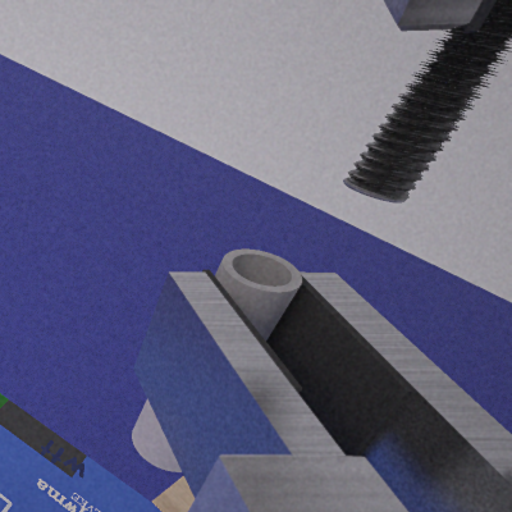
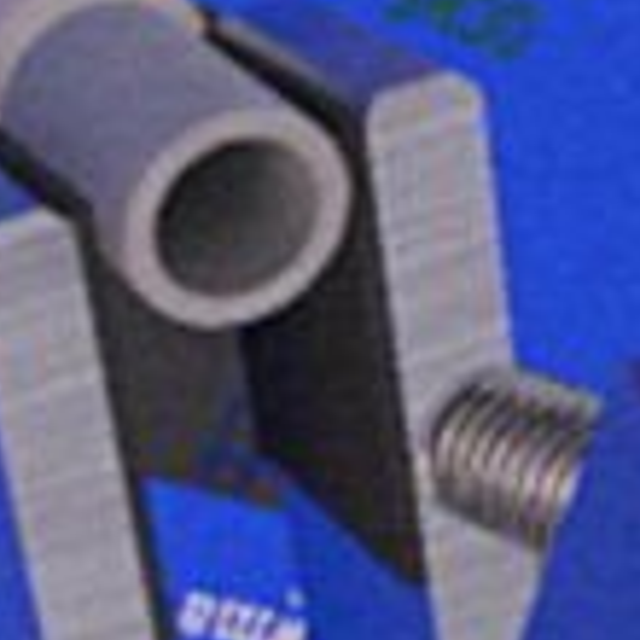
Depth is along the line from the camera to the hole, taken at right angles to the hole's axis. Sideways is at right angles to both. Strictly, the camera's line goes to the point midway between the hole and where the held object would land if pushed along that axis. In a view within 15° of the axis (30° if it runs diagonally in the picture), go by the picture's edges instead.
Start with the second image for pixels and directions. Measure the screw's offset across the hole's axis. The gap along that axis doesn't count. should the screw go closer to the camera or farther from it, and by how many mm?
closer to the camera, 8 mm
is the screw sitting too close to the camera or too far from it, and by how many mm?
too far from the camera, 8 mm
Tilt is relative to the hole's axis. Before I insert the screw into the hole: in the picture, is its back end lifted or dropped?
Lifted
